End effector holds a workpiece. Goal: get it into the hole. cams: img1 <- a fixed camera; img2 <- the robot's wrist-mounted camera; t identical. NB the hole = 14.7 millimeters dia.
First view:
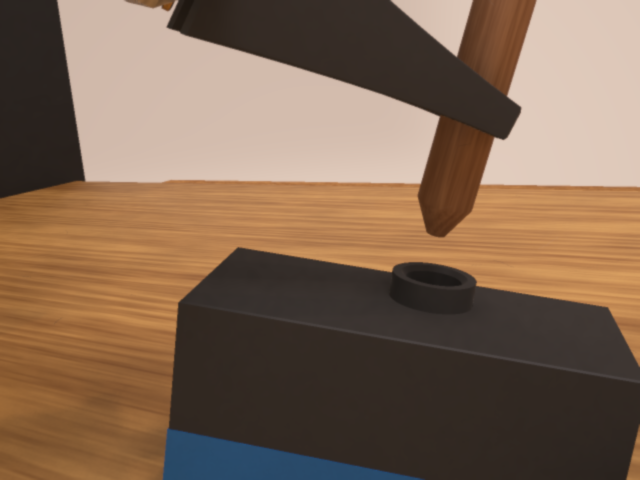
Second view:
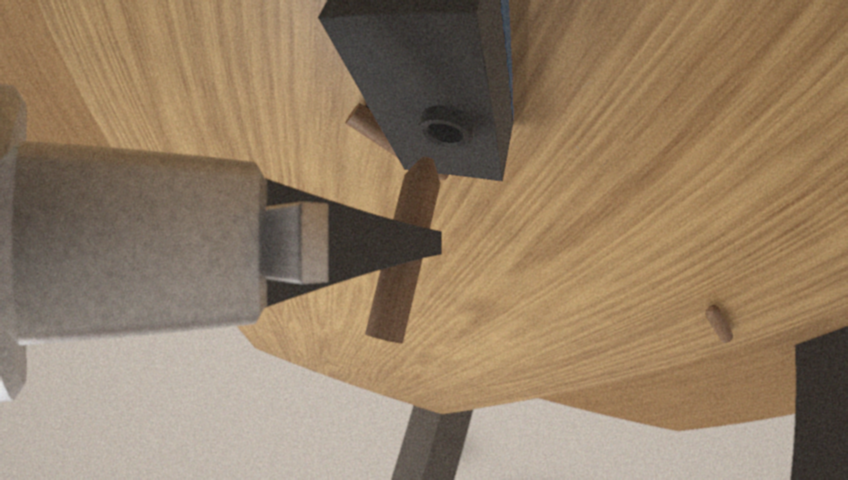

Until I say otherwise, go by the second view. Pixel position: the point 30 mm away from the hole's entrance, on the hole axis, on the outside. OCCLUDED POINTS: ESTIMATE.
(426, 205)
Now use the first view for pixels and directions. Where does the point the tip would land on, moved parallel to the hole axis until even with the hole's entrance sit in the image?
(428, 278)
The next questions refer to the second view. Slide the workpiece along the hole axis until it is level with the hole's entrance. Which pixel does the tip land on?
(434, 133)
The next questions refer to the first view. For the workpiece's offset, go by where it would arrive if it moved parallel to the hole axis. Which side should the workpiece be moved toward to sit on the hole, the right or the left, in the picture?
right
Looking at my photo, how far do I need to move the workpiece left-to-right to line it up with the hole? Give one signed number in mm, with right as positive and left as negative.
+1.4 mm
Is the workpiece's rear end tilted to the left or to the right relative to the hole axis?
Right
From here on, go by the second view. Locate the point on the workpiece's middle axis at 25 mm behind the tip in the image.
(411, 222)
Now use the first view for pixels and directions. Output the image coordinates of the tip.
(435, 234)
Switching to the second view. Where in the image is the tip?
(427, 159)
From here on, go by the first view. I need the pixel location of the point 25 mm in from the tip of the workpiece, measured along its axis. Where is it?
(463, 138)
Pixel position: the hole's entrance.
(434, 275)
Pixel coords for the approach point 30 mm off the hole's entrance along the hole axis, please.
(452, 161)
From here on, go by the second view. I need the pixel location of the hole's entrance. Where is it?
(444, 135)
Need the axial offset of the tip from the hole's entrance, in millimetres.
11.7 mm
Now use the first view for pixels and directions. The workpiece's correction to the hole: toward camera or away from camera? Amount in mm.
Away from camera, 3.7 mm.
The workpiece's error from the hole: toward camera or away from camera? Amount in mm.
Toward camera, 3.7 mm.
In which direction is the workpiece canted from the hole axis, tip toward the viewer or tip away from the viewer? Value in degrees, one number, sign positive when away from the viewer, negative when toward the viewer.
+1
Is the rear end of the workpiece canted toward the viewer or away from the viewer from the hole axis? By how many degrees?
Toward, 1°
